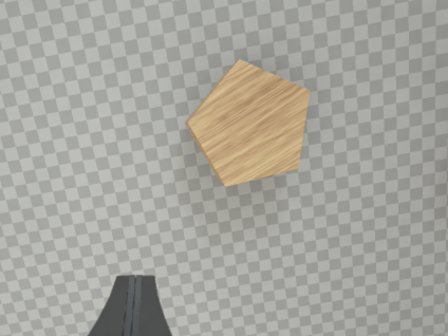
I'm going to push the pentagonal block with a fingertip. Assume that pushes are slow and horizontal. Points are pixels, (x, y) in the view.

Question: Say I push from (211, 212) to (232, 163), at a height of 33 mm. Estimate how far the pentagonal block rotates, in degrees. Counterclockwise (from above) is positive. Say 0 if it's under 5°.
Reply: 0

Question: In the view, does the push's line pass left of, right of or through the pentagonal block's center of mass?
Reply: Through it

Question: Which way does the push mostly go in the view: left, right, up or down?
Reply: up
